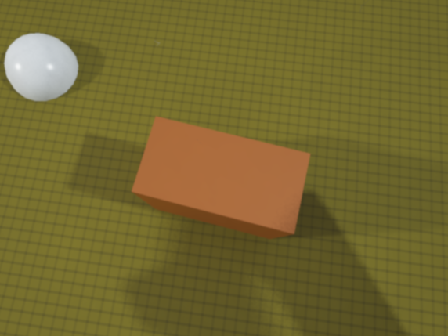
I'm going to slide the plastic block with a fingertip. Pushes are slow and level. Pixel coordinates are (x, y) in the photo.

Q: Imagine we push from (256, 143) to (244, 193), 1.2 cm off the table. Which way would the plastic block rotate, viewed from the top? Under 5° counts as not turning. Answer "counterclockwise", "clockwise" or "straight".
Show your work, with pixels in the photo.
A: In the photo, it goes mostly down.
The center of mass is at (220, 185). Projected to the push's height, it's at (219, 192).
The push's line passes right of the center of mass.
Pushing down, right of the center of mass, turns it clockwise.
Answer: clockwise
